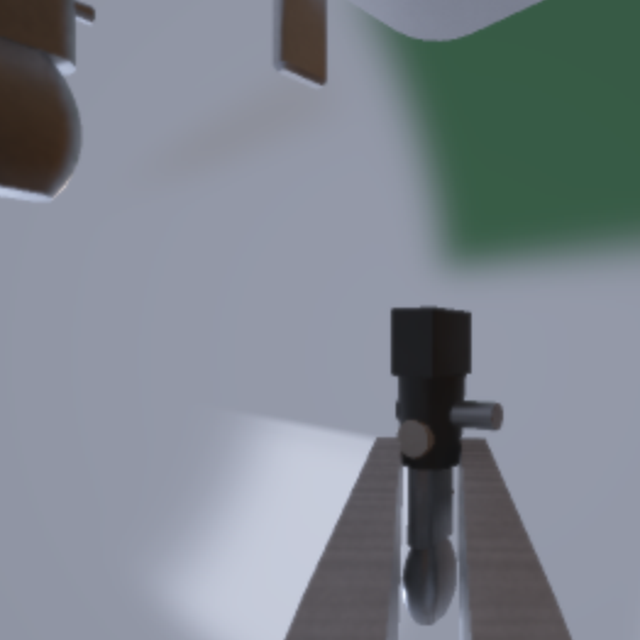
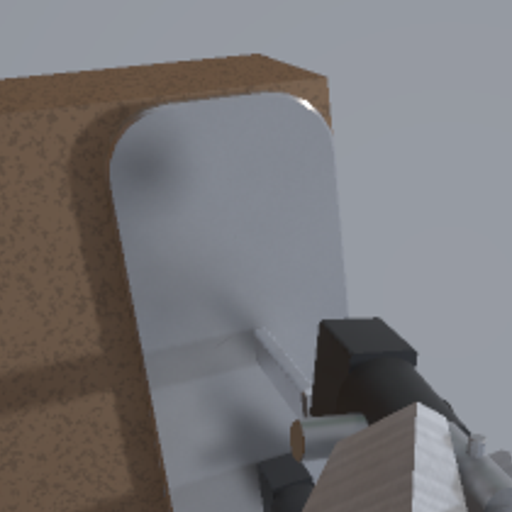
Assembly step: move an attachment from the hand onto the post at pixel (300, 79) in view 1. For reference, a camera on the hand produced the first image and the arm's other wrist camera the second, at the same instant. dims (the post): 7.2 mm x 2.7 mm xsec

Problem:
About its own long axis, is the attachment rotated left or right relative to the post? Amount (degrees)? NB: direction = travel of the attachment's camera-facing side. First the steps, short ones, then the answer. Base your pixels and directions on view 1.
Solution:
Across its leading end, its midline runs from (411, 310) to (455, 309)
Matched to the post, that would run from (414, 310) to (452, 309)
So it's rolled about 11° right
Final answer: right, 11°
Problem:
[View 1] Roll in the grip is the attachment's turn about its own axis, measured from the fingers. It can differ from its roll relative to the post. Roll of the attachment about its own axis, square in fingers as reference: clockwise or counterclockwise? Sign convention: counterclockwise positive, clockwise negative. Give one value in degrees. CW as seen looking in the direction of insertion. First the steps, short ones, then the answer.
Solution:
Across its leading end, its midline runs from (411, 310) to (455, 309)
Square in the fingers, that would run from (407, 309) to (457, 310)
So it's rolled about 30° counterclockwise
Final answer: 30
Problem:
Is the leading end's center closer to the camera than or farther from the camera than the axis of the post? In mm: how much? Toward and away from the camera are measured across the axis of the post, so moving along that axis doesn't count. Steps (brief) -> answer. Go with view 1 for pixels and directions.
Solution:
View 1: leading end at (432, 310), post at (300, 79)
View 2: leading end at (344, 366), post at (312, 410)
Let g be the gap along the axis, d the offset away from view 1's camera, and s the offset to the right in view 1
s ≈ 18.8 mm
In view 1 it looks 29.8 mm out along the axis: 0.91 g + 0.42 d - 0.06 s = 29.8
In view 2 it looks 6.1 mm across the axis (right is positive): 0.96 d - 0.26 s = 6.1
Solving: g = 28.7 mm, d = 11.4 mm
Final answer: farther, 11.4 mm
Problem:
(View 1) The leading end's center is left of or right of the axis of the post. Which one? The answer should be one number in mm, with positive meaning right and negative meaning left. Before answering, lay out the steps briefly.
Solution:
Leading end at (432, 310), post at (300, 79)
Gap along the axis ≈ 28.7 mm
Pushed straight on, it lands at (434, 124)
Its miss has a component of 133.4 px right
Scale that way ≈ 7.11 px/mm
Offset = 133.4 / 7.11 = 18.8 mm
Final answer: 18.8
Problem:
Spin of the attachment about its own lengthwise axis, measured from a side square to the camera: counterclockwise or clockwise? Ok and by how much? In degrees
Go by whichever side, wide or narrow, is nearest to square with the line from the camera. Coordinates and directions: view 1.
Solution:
counterclockwise, 30°
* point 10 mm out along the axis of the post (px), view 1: (300, 157)
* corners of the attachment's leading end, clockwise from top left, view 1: (389, 308), (434, 306), (472, 311), (431, 313)
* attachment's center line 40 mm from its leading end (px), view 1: (430, 563)
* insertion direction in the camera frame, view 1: [0.01, -1.00, -0.03]
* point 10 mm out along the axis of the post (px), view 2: (335, 440)
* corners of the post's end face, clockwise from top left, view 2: (306, 395), (314, 393), (318, 425), (310, 428)
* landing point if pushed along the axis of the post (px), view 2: (271, 288)
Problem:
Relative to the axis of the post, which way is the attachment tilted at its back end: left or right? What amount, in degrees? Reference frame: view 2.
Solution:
left, 1°
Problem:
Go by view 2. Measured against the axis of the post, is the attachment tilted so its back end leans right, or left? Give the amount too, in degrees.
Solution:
left, 1°
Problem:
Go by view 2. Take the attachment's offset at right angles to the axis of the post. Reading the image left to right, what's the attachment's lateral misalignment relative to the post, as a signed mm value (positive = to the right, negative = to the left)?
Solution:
-5.0 mm
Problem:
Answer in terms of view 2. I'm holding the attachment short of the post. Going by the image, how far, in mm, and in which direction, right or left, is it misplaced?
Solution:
5.0 mm, left
